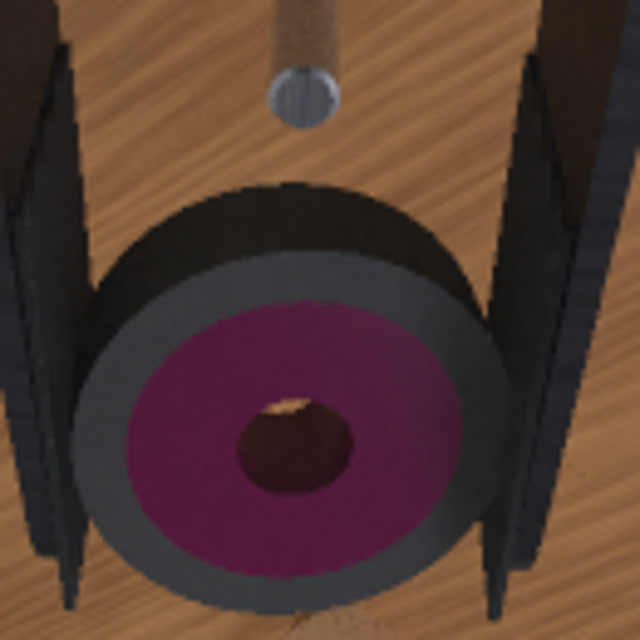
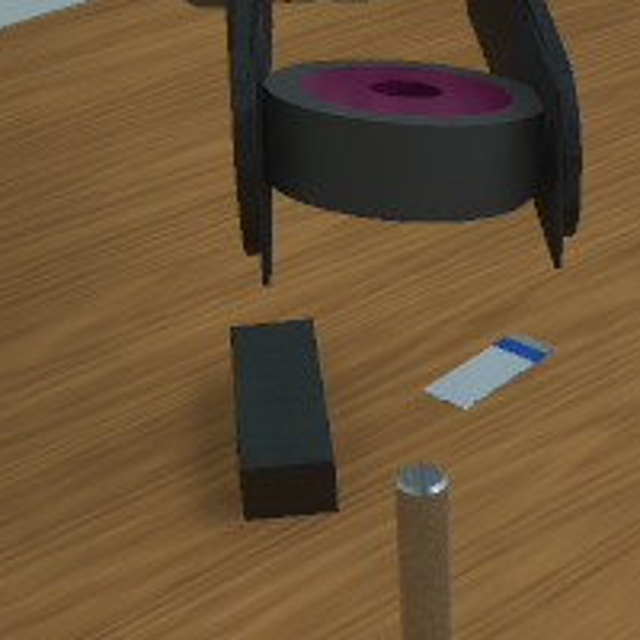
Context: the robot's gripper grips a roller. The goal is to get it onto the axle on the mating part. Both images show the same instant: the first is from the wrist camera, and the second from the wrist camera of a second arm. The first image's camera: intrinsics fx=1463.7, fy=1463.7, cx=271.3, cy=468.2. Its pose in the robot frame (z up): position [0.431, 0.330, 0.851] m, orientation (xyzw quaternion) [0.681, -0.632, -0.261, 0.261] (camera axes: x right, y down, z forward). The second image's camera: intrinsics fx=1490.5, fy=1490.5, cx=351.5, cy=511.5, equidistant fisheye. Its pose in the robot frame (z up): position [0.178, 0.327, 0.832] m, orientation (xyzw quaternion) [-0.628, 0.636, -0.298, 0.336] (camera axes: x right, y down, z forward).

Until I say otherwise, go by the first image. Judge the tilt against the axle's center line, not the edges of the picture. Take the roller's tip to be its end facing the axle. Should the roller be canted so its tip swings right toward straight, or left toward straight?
Right
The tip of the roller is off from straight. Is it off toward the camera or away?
away
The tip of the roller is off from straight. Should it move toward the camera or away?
toward
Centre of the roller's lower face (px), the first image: (280,367)
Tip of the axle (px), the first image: (303,101)
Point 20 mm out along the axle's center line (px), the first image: (301,203)
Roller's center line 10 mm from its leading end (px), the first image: (292,434)
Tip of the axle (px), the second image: (421,475)
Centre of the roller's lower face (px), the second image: (398,180)
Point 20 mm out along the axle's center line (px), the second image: (417,354)
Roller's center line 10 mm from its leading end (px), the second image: (404,104)
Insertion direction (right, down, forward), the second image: [0.05, 0.80, 0.60]
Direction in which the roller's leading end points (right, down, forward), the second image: [-0.06, 0.87, 0.49]
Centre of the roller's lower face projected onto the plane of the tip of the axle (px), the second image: (410,474)
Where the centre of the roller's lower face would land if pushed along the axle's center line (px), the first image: (289,98)
